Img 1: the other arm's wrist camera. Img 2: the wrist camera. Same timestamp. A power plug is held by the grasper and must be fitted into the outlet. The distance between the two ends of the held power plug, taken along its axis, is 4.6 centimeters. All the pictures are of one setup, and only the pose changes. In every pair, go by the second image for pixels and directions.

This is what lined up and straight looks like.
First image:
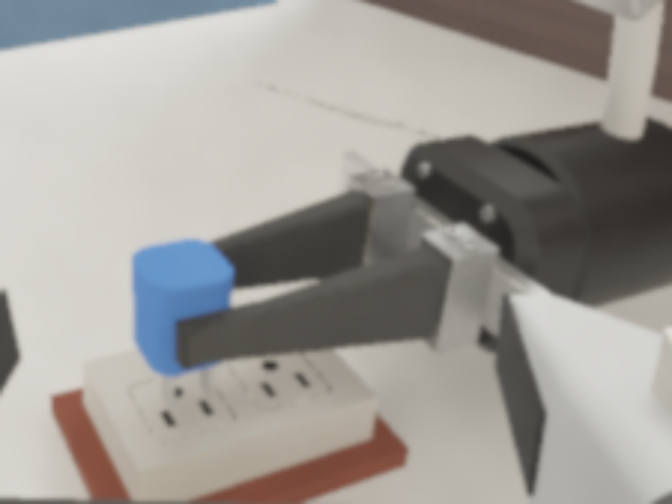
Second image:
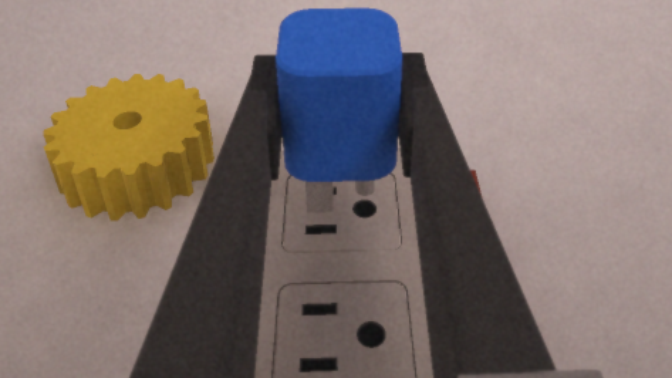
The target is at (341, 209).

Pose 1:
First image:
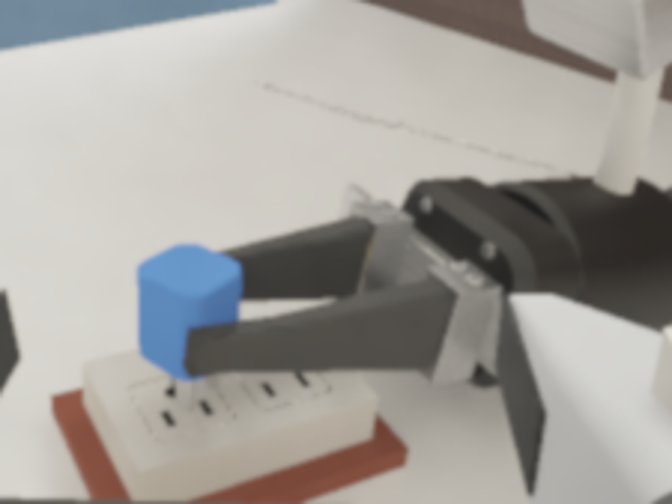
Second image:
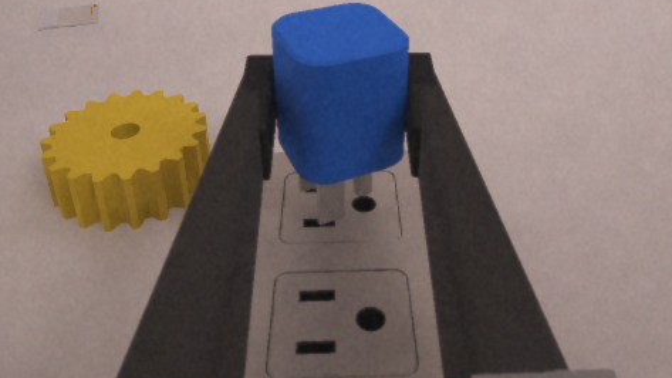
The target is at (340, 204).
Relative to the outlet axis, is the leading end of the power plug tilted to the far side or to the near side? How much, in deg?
far side, 0.1 degrees

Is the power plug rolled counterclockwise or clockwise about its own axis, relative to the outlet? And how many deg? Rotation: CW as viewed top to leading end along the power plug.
counterclockwise, 22.6 degrees

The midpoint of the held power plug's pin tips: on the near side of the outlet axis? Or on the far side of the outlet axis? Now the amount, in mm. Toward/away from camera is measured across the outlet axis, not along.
near side, 2.4 mm

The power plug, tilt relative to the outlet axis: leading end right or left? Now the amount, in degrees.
left, 0.3 degrees
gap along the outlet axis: 4.2 mm

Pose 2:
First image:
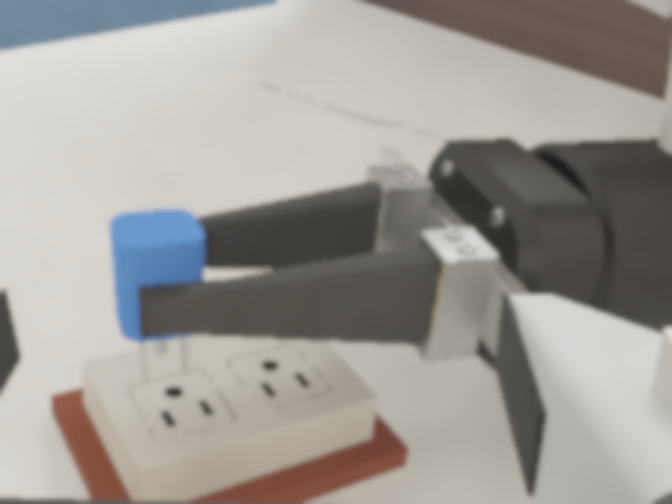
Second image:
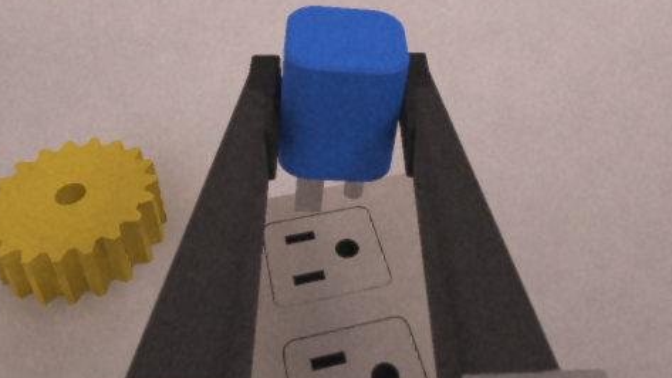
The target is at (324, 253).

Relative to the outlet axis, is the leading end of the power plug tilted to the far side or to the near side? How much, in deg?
near side, 0.9 degrees

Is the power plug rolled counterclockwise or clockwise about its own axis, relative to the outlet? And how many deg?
clockwise, 12.4 degrees

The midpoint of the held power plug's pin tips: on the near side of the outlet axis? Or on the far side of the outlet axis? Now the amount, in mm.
far side, 5.5 mm

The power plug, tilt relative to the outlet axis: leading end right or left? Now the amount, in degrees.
left, 6.0 degrees
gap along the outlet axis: 15.8 mm

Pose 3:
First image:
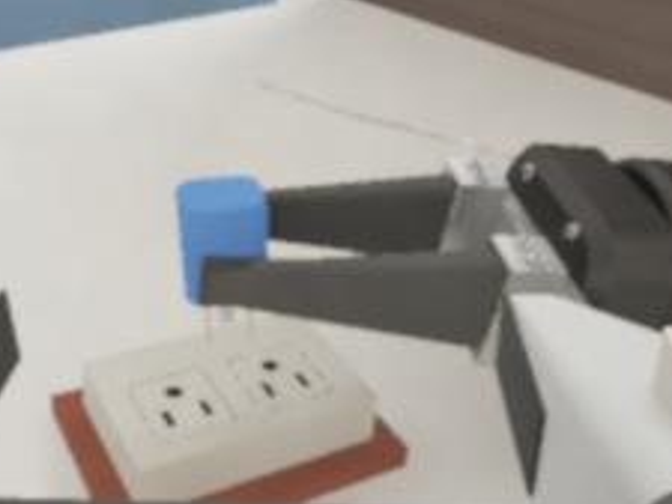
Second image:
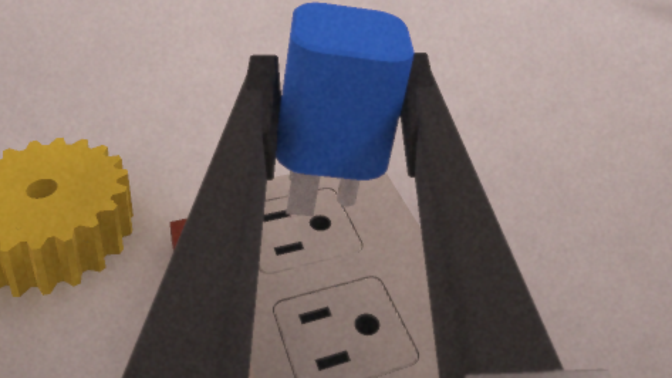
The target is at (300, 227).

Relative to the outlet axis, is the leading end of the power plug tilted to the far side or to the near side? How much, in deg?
near side, 4.8 degrees

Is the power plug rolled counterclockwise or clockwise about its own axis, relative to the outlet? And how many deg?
clockwise, 19.6 degrees

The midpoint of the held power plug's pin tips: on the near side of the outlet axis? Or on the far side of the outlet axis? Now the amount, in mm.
near side, 14.6 mm

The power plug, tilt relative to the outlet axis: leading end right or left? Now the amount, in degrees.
left, 5.3 degrees
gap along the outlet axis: 24.6 mm
